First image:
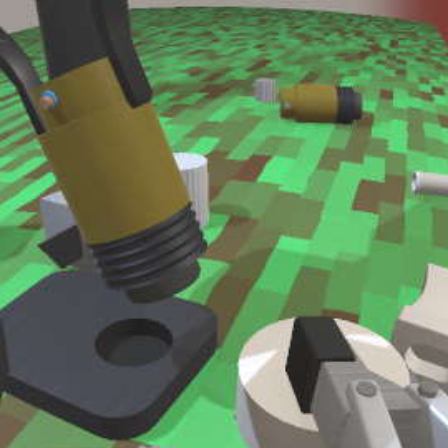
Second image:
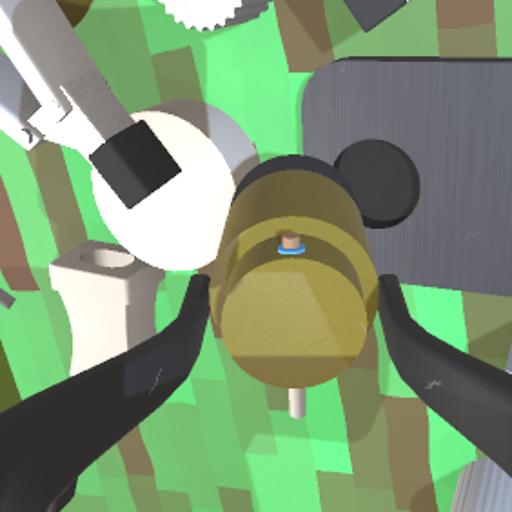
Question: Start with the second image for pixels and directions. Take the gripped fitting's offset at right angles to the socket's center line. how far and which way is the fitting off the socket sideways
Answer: 13.3 mm left
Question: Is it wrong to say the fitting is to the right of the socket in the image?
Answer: Yes
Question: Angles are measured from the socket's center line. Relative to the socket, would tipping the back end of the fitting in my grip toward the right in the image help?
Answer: No
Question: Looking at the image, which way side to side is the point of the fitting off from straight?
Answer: Left
